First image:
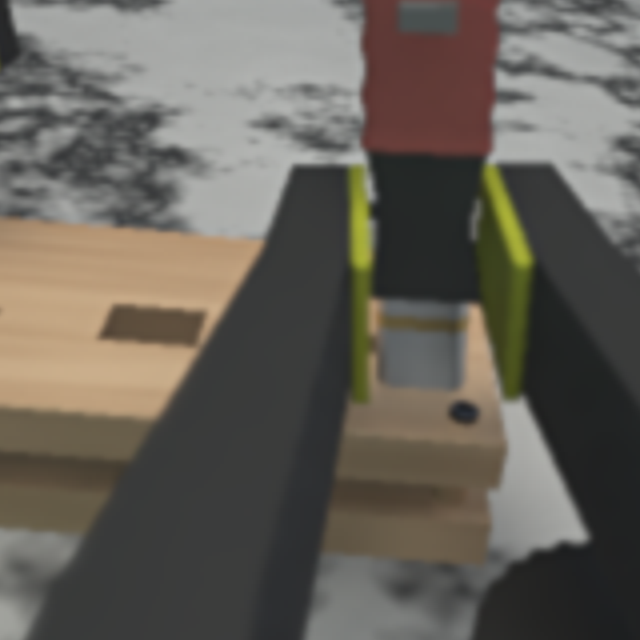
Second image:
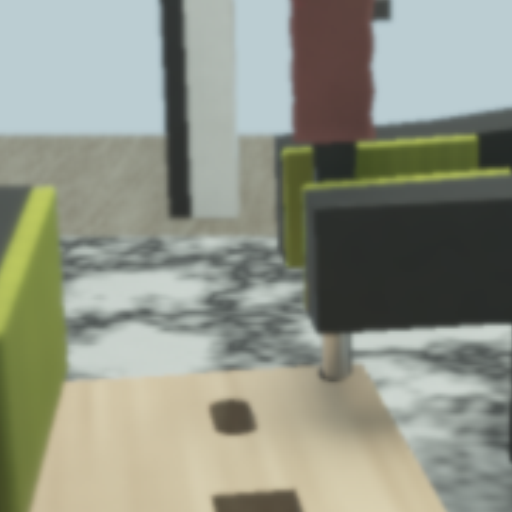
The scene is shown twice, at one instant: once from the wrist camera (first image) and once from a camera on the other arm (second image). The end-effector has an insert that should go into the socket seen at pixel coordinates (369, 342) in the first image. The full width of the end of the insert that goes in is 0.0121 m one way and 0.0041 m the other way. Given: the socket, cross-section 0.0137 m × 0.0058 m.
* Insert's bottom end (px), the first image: (420, 380)
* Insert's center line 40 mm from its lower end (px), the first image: (429, 90)
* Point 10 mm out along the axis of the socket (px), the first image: (376, 284)
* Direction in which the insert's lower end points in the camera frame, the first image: [0.00, 0.90, 0.43]
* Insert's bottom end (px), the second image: (336, 361)
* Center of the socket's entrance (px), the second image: (232, 415)
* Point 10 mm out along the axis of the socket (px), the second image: (230, 346)
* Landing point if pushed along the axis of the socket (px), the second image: (336, 392)
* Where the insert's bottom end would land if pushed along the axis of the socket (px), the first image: (415, 409)
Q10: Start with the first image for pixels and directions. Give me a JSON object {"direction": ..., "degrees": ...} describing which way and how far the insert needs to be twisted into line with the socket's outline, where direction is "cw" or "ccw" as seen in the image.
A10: {"direction": "ccw", "degrees": 7}
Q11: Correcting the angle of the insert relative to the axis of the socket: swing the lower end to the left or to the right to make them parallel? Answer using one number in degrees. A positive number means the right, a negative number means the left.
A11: -6
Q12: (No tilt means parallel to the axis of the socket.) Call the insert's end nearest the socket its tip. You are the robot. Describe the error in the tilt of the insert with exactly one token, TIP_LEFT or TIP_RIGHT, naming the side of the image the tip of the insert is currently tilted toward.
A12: TIP_RIGHT
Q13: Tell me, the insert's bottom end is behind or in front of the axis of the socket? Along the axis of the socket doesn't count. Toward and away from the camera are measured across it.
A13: In front
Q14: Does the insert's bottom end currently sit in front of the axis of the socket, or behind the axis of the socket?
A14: In front
